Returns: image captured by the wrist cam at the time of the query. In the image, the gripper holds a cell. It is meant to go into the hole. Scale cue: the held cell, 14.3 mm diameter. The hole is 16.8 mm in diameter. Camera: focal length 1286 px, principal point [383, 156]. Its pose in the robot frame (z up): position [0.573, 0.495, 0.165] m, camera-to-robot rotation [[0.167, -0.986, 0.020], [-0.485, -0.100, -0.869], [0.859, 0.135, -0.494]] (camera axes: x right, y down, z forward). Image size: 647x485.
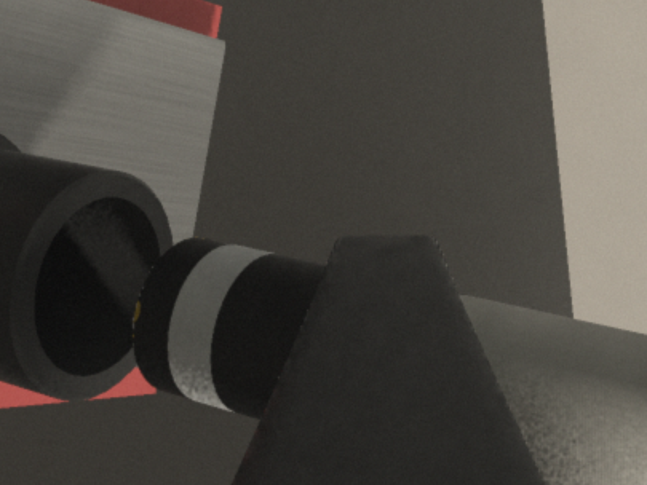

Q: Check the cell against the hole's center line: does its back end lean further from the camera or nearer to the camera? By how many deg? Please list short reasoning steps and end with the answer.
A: If it were straight, the cell would be seen about 53° from end-on
It's seen about 54° from end-on
Its back end leans 54 - 53 = 1° further from the camera, so its tip points nearer to the camera
So: further, 1 degree
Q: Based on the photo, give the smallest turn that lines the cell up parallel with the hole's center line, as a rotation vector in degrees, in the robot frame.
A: [-1, 0, 0]
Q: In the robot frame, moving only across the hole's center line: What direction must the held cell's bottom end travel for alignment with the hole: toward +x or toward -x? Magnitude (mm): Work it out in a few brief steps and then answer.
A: Move toward the bottom of the picture ≈ -0.6 mm, along [-0.99, 0.15, 0.00]
Move further from the camera ≈ -3.2 mm, along [-0.15, -0.99, 0.00]
x: -0.6 × -0.99 + -3.2 × -0.15 = 1.1 mm
So: +x, 1.1 mm
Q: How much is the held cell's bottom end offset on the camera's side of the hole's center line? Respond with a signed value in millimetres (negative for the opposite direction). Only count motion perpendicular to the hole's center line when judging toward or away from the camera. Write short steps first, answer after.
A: Tip at [181, 313], hole at [101, 286]
Gap along the axis ≈ 7.3 mm
Pushed straight in, it lands at [120, 298]
Its miss has a component of 22.2 px further from the camera
Scale that way ≈ 7.01 px/mm
Offset = 22.2 / 7.01 = 3.2 mm
So: -3.2
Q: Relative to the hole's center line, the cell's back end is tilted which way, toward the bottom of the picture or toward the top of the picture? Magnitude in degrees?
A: 0 degrees
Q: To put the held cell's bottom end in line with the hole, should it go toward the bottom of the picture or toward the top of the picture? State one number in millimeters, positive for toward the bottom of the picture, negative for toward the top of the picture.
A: -0.6
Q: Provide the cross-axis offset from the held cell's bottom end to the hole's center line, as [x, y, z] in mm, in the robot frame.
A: [1.1, 3.0, 0.0]
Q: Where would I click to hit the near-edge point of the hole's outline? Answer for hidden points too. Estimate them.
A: [39, 271]
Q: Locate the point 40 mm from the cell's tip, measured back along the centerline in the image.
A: [593, 418]
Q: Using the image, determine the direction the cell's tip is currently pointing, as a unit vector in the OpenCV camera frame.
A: [-0.86, -0.14, 0.48]
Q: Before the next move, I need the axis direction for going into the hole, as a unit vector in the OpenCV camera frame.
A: [-0.86, -0.14, 0.49]
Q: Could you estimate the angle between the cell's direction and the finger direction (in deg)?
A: 60 degrees
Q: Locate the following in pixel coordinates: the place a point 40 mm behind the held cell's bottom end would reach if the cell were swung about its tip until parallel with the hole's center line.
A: [591, 416]
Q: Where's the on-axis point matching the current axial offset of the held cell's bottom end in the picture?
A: [162, 301]
